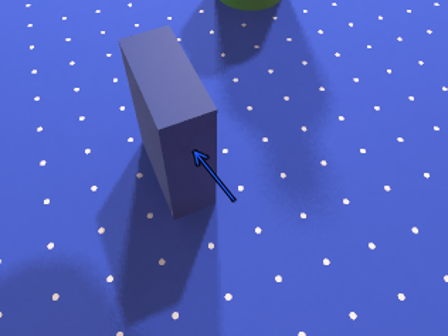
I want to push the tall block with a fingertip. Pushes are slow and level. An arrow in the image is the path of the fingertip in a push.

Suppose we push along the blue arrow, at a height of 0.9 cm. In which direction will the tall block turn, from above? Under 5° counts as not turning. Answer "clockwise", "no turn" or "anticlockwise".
no turn
